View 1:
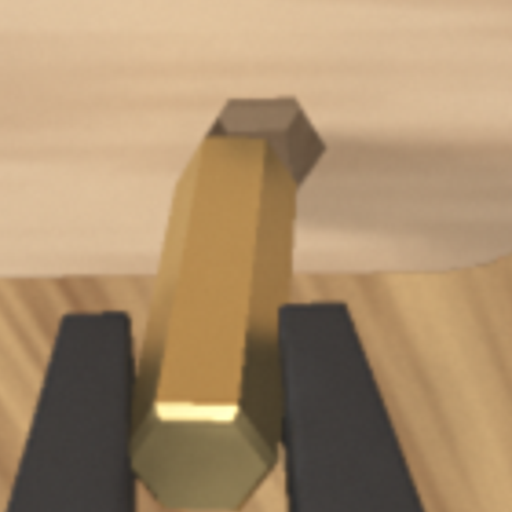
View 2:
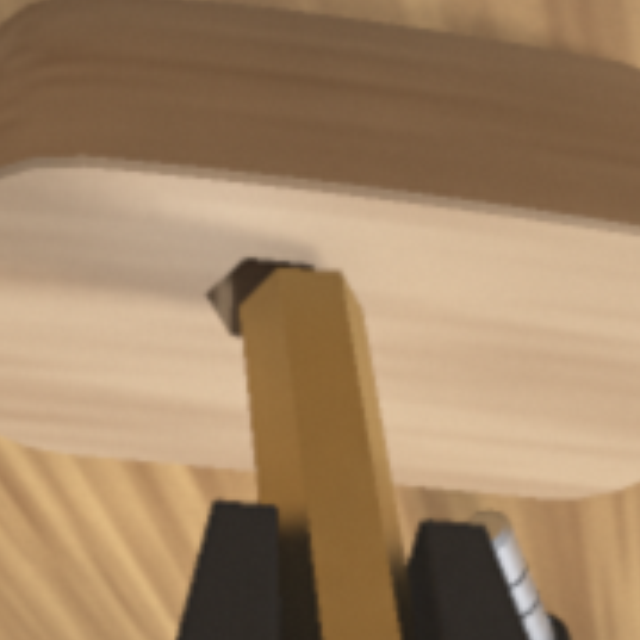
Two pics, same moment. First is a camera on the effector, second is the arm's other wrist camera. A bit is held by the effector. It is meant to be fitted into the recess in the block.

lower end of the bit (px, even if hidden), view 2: (300, 302)
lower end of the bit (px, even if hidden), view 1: (236, 180)
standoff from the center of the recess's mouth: 1.7 mm
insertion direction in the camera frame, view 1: [0.03, -0.58, 0.81]
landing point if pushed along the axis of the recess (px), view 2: (300, 286)
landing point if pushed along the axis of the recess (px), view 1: (236, 170)
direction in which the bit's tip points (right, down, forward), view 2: [-0.09, -0.82, 0.56]
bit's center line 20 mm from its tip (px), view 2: (329, 511)
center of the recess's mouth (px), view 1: (261, 148)
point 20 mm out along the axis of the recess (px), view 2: (269, 504)
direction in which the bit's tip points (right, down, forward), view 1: [0.12, -0.58, 0.81]
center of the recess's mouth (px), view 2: (270, 301)

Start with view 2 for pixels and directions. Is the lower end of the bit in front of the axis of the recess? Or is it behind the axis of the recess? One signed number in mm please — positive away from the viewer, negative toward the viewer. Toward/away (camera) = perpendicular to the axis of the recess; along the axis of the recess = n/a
-1.6
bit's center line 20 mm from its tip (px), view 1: (217, 325)
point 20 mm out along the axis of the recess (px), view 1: (273, 287)

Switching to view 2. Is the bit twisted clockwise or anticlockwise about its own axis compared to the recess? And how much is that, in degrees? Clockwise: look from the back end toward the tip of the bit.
1° anticlockwise

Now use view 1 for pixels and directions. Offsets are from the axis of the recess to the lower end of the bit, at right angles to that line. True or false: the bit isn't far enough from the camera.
False

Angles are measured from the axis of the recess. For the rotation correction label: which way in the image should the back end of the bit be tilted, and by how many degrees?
Right, 5°

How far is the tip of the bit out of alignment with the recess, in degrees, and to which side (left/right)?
5 degrees, right

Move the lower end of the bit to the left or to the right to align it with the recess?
right
